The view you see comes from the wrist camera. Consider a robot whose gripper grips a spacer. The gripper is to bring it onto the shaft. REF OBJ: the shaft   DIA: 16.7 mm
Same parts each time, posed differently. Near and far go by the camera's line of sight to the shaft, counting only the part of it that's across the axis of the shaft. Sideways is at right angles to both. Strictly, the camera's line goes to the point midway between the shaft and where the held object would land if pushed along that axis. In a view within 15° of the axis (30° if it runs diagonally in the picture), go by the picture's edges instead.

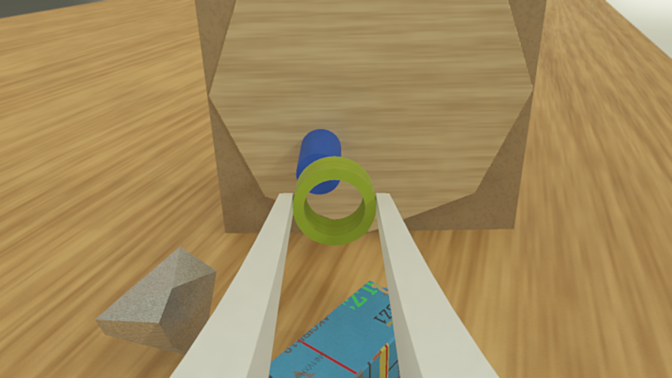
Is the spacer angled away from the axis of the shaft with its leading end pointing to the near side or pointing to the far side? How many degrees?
4° to the far side
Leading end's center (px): [334, 193]
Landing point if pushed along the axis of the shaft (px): [335, 168]

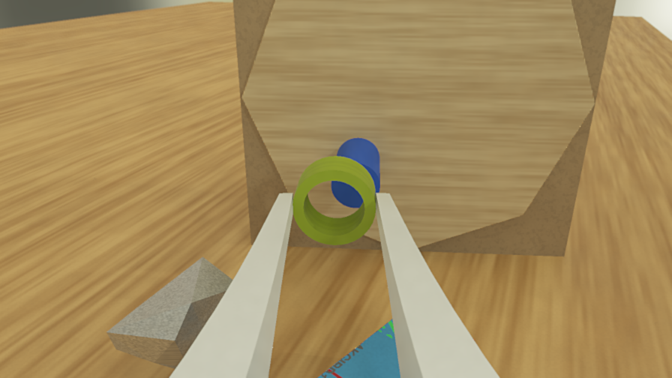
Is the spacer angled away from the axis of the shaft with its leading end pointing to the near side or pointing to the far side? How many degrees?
0°
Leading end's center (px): [336, 192]
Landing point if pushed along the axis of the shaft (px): [337, 186]

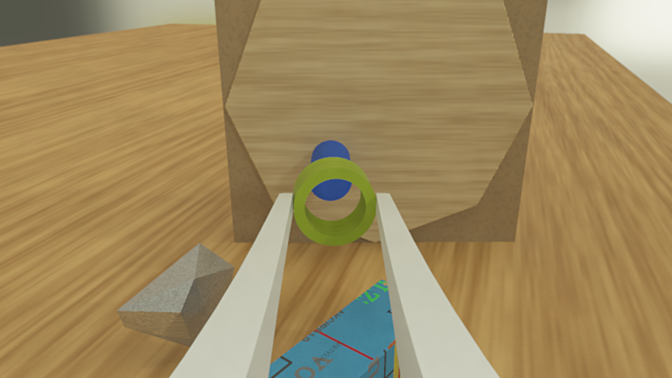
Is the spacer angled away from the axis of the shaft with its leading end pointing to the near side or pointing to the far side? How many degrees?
2° to the far side
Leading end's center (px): [332, 194]
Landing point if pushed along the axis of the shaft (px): [332, 166]

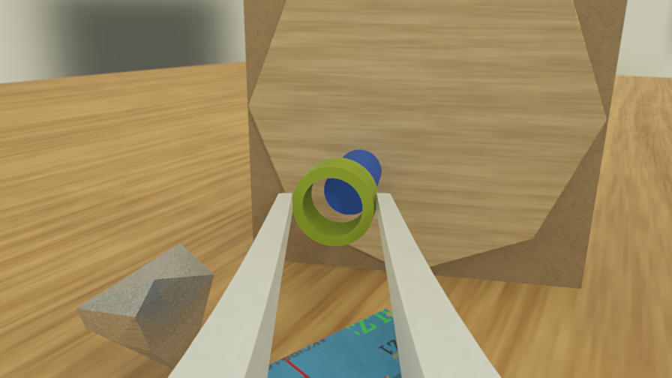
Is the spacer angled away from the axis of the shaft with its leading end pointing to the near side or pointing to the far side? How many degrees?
0°
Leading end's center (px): [339, 195]
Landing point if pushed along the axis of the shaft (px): [340, 193]

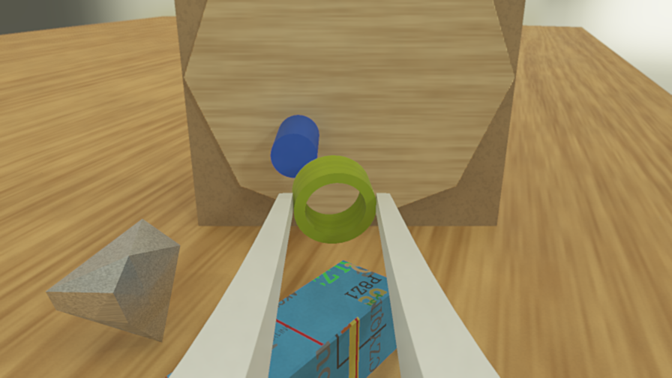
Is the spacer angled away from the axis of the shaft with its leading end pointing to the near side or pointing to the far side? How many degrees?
7° to the near side
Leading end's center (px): [331, 190]
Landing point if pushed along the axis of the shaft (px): [331, 172]

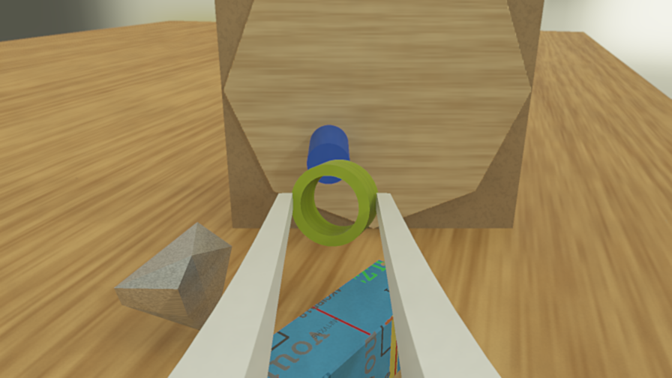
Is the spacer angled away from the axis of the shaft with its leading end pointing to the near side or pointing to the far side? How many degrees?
11° to the far side
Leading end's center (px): [341, 198]
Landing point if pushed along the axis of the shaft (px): [340, 167]

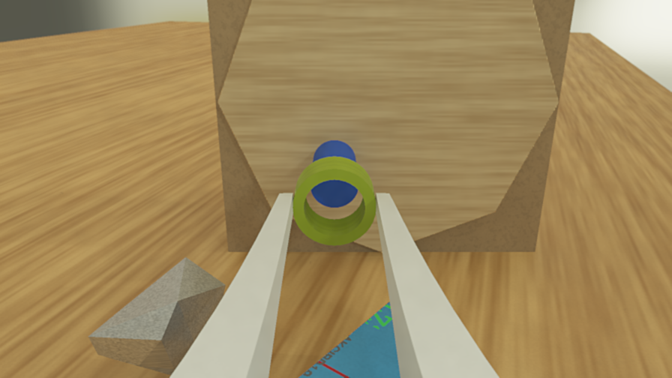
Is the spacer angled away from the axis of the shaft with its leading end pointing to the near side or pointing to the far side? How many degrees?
0°
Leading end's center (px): [334, 193]
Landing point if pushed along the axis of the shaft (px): [334, 185]

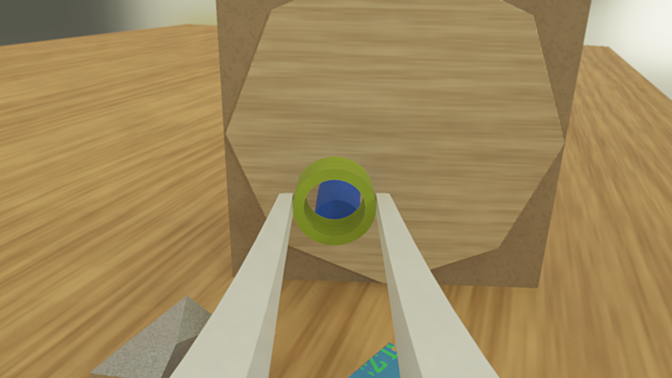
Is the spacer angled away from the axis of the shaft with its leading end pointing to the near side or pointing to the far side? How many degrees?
0°
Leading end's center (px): [334, 193]
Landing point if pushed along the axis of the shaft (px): [334, 188]
